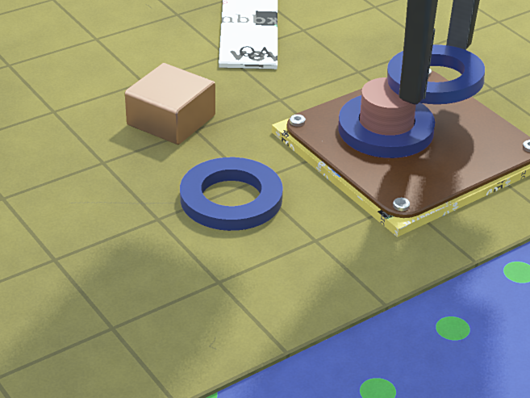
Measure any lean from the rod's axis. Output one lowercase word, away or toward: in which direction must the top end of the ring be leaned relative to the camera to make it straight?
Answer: toward
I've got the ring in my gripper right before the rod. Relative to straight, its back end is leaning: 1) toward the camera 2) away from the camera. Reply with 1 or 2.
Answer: 2
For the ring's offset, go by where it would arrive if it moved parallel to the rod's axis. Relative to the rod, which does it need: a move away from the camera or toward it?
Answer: toward
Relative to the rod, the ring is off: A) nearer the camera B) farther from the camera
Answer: B
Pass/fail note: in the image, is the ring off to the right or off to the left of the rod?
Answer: Off to the right
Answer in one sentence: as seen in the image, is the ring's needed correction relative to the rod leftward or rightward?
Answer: Its needed correction is leftward.
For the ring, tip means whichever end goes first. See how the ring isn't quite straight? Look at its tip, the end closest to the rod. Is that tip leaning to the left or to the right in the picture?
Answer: Right
